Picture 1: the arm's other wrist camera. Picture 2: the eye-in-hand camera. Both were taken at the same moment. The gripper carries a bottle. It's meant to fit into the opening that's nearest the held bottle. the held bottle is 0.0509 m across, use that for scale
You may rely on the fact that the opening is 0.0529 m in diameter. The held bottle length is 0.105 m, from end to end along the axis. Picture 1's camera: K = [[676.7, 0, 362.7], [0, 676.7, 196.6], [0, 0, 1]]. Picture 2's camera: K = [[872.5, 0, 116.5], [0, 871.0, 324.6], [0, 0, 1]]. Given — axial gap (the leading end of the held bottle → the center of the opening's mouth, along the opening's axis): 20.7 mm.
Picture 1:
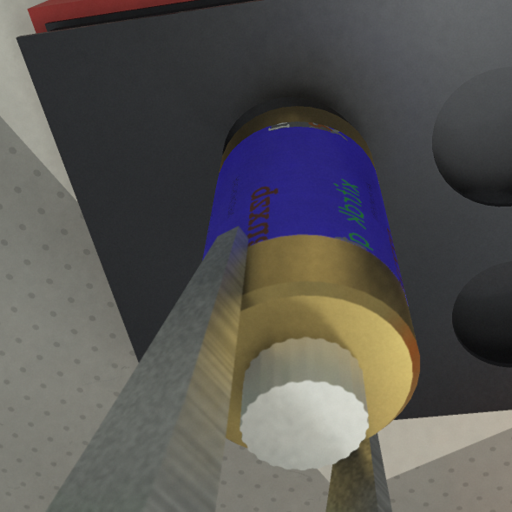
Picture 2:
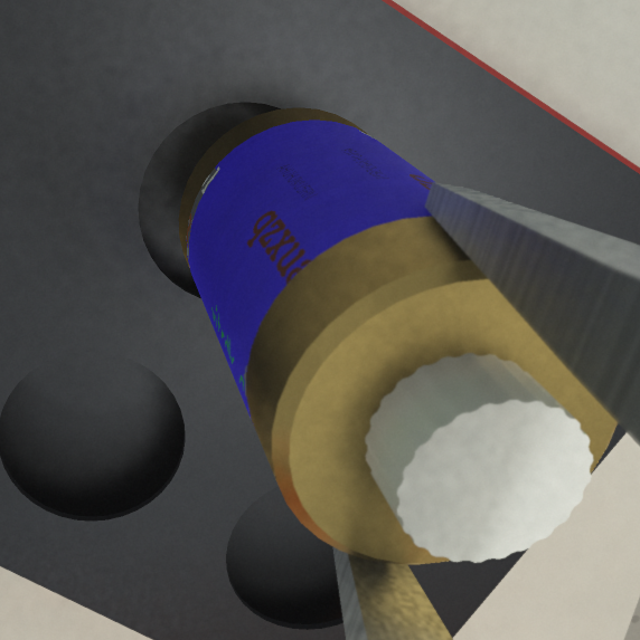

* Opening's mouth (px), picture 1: [294, 166]
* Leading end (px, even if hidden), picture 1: [298, 175]
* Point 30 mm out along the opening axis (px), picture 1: [282, 204]
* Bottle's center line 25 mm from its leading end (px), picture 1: [299, 214]
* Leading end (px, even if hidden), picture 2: [284, 214]
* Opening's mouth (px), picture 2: [240, 207]
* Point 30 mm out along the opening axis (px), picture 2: [261, 232]
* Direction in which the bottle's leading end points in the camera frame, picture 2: [-0.08, -0.44, 0.89]
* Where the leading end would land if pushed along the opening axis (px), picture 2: [268, 198]
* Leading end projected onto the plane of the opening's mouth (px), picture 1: [305, 151]

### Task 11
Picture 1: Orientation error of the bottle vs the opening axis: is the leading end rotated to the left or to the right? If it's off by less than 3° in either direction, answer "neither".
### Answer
Left

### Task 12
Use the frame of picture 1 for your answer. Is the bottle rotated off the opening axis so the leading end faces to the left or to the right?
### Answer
Left

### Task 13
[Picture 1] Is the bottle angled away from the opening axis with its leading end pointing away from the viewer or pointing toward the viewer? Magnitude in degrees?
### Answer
1° toward

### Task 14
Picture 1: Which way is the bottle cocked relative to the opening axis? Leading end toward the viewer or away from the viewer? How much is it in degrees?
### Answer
1° toward

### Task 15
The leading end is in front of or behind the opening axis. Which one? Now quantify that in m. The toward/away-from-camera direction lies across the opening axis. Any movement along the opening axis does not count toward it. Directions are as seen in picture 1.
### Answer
0.0072 m in front

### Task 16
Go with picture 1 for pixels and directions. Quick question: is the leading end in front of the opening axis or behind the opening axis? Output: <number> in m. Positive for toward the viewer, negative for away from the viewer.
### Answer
0.0072

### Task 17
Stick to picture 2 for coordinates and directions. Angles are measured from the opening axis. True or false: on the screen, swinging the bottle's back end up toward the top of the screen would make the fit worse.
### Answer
False

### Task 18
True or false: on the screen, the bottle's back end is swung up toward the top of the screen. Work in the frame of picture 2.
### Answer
False
